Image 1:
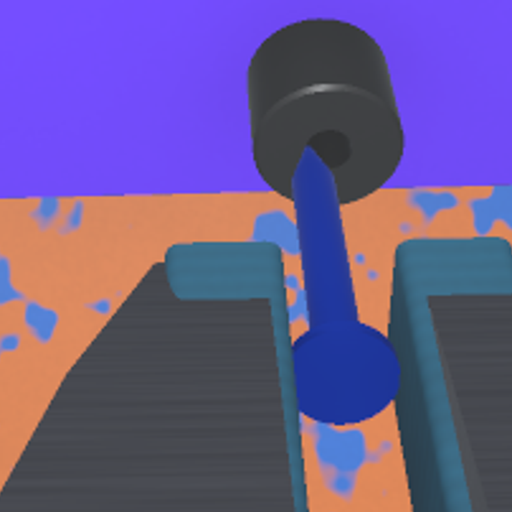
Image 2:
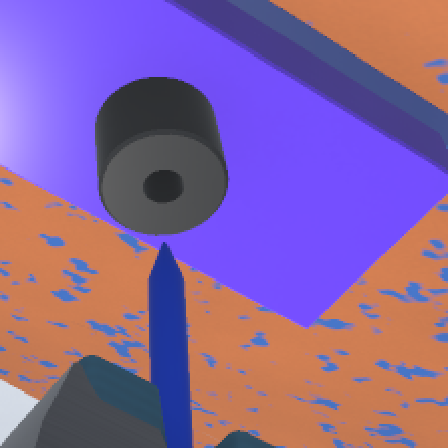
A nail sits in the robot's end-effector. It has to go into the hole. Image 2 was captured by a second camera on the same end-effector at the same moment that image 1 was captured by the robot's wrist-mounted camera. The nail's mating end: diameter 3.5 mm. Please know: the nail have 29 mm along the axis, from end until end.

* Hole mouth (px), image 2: (163, 186)
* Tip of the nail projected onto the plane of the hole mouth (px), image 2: (161, 218)
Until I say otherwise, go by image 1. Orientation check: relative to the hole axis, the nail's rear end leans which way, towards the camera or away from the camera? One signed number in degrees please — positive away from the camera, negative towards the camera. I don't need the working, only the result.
-6.3
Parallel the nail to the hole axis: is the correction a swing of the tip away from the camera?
No
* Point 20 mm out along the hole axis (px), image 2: (182, 317)
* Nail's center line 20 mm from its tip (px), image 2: (170, 401)
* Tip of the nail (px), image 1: (308, 148)
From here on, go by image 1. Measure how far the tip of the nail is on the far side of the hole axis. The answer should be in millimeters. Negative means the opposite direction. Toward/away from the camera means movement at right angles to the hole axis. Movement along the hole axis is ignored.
-3.7
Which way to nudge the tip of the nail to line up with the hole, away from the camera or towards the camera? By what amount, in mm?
Away, 3.7 mm
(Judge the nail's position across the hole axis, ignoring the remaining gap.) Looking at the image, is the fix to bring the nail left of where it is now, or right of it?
The fix is to bring it right.
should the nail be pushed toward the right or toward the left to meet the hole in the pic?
toward the right
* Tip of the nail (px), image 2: (164, 244)
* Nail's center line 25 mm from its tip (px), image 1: (336, 339)
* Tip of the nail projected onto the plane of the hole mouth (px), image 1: (303, 117)
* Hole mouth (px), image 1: (328, 149)
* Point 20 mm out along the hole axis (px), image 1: (354, 311)
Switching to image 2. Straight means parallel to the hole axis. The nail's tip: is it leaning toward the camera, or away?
toward
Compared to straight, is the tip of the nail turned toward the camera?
Yes
